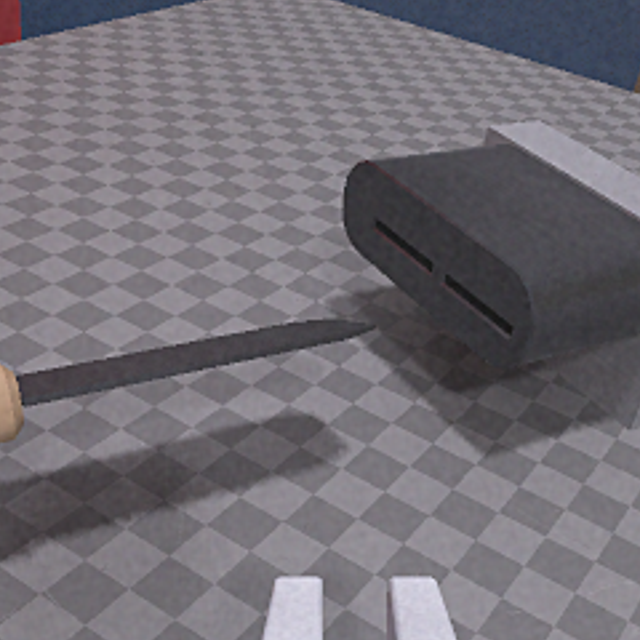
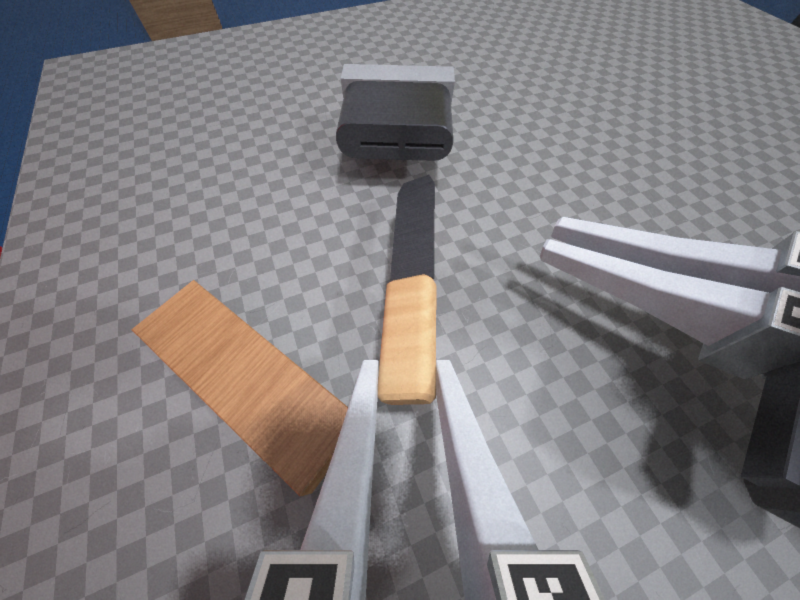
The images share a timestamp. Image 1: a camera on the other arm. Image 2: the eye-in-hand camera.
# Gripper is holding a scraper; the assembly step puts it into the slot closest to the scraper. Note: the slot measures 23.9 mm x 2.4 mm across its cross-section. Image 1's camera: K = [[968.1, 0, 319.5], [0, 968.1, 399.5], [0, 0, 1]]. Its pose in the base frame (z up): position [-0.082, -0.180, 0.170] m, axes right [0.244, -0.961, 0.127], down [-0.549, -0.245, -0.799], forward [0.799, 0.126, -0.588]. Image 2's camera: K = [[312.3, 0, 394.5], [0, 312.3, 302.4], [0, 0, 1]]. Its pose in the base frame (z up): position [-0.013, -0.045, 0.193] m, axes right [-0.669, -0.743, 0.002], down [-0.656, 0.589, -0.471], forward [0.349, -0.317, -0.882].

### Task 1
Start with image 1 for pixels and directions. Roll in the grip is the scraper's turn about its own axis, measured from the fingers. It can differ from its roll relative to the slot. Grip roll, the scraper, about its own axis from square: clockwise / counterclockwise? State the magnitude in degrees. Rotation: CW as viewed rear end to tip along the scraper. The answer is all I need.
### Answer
counterclockwise, 26°
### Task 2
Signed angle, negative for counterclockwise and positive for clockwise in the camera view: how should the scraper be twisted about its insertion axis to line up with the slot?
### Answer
26°
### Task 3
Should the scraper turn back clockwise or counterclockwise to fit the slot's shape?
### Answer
clockwise
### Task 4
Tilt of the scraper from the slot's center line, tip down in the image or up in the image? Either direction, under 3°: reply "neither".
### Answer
neither
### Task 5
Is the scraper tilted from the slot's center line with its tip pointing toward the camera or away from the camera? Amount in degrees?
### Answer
toward, 1°
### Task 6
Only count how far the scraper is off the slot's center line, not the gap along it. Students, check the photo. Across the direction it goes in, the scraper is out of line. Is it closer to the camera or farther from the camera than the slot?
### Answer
Farther
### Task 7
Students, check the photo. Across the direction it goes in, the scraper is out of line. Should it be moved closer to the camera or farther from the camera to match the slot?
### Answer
Closer
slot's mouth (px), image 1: (475,304)
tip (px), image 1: (354,323)
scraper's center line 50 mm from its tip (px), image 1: (130,368)
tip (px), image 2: (416,179)
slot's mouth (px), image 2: (424,146)
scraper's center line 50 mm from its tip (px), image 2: (413,245)
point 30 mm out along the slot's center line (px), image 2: (424,178)
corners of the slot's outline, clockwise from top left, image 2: (405,143), (443,145), (443,148), (405,147)
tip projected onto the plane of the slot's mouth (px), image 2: (416,148)
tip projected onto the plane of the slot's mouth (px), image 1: (460,300)
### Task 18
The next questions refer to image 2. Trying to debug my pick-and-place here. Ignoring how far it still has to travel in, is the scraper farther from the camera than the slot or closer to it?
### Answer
Farther
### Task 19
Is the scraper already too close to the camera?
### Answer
No
